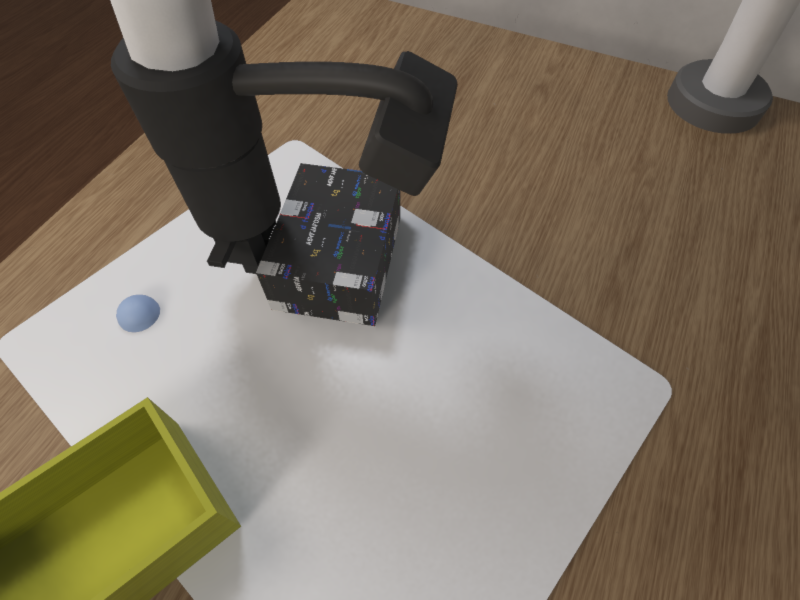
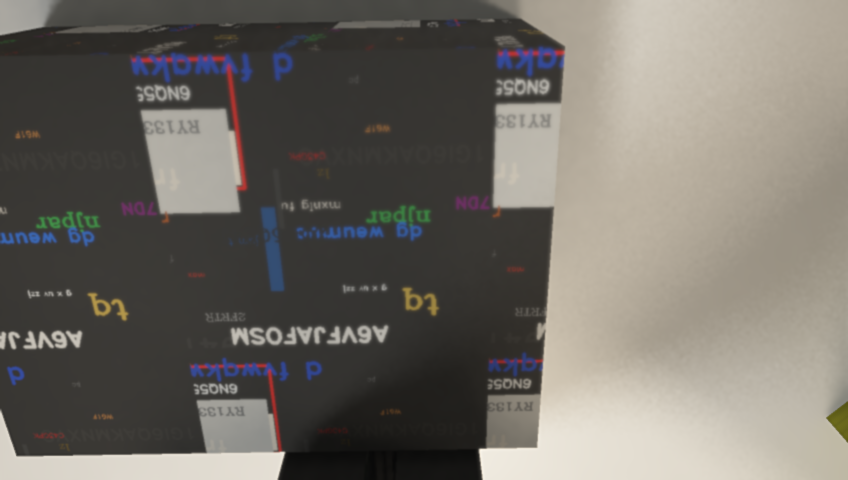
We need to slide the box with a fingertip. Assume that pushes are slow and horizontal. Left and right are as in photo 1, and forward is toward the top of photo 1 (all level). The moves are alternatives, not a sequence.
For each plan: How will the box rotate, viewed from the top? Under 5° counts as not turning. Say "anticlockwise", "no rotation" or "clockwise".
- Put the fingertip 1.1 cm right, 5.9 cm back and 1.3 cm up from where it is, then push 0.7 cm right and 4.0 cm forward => clockwise
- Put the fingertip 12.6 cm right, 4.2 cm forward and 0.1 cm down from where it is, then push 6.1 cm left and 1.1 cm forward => anticlockwise
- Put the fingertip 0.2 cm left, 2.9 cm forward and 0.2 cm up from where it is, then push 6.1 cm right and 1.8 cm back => no rotation
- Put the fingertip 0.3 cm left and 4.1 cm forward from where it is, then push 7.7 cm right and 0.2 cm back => clockwise
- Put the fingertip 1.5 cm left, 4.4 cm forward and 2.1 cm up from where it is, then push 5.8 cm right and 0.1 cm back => clockwise
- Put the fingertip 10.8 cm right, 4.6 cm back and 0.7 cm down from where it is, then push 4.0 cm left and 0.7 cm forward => clockwise
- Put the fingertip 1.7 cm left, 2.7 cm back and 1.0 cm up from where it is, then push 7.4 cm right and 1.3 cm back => anticlockwise
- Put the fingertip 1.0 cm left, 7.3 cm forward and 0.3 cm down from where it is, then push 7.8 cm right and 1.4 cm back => clockwise
